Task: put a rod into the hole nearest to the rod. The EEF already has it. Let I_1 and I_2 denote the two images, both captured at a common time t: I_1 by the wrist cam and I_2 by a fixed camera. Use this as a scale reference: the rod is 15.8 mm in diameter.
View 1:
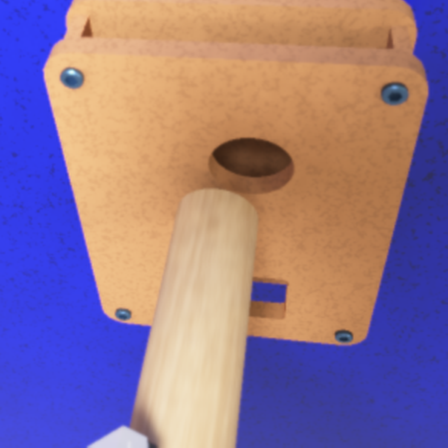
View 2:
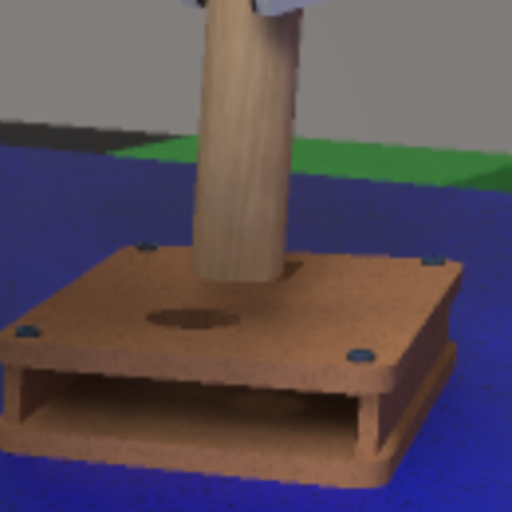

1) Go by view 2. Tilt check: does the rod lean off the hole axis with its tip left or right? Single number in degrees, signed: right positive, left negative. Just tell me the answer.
-1
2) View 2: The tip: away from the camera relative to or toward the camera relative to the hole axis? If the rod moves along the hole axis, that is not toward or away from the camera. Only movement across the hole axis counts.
Away
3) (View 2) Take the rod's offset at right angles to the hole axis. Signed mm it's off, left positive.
-7.1 mm
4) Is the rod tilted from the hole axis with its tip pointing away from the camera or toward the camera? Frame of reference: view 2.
Away
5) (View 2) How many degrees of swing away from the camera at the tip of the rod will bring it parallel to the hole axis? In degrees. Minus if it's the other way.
-3
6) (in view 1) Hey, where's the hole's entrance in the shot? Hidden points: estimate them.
[250, 167]
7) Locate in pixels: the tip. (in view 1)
[217, 216]
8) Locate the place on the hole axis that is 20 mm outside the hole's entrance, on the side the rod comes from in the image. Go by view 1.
[244, 254]
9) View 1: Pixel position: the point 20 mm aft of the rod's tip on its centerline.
[202, 307]
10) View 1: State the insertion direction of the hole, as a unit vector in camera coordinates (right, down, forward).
[0.14, -0.67, 0.73]
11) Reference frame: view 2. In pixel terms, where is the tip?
[236, 271]
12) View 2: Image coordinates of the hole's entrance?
[192, 318]
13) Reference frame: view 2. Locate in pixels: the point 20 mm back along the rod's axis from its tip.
[243, 161]
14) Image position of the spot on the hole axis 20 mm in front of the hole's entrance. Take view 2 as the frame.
[197, 207]
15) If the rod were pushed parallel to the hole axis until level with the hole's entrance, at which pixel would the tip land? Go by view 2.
[234, 313]
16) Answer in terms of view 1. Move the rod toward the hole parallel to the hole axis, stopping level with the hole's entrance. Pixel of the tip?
[220, 185]
